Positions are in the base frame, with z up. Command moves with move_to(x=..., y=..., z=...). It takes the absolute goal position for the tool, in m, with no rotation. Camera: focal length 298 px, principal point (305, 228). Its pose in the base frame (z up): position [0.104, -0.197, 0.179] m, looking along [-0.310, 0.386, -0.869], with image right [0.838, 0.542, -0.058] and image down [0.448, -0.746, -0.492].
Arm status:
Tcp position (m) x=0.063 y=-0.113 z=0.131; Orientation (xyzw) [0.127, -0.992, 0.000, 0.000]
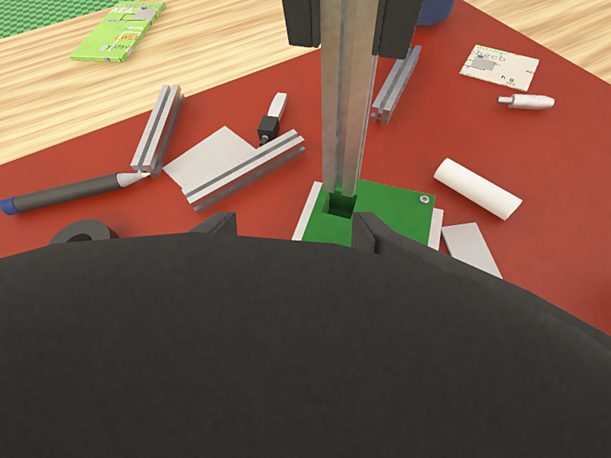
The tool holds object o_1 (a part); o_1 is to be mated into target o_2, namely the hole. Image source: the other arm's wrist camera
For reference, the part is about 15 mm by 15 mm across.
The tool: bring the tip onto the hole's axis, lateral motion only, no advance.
move_to(x=0.062, y=-0.111, z=0.131)
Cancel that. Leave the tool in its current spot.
move_to(x=0.063, y=-0.113, z=0.131)
